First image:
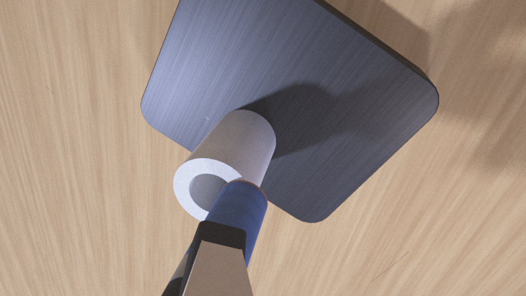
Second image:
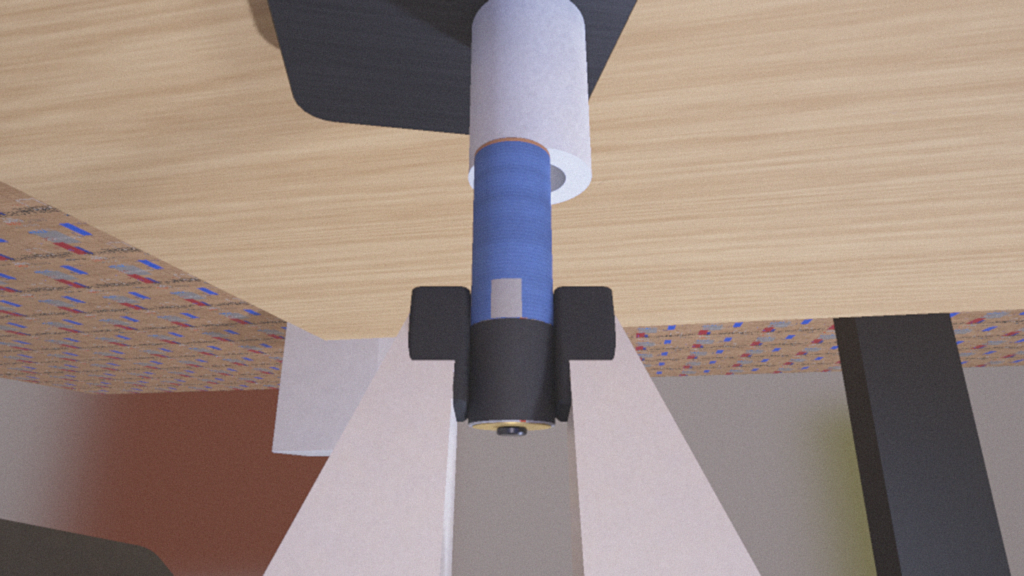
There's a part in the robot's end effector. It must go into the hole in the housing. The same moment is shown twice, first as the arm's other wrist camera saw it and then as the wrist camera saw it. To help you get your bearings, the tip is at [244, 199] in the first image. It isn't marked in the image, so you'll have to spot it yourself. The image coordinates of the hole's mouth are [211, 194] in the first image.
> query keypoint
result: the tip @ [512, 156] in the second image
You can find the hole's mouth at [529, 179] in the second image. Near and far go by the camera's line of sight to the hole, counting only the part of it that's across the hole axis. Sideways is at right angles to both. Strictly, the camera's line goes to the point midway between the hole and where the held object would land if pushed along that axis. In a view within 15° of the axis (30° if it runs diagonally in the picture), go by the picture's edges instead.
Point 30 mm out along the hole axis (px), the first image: [161, 277]
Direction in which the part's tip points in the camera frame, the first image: [0.22, -0.47, 0.85]
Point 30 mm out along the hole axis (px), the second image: [531, 322]
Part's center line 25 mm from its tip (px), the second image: [512, 281]
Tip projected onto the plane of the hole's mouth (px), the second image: [512, 155]
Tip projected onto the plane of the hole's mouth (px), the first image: [244, 199]
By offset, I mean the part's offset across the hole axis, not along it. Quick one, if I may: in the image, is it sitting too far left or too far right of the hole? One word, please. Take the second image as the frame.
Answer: left
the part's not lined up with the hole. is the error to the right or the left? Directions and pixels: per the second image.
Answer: to the left
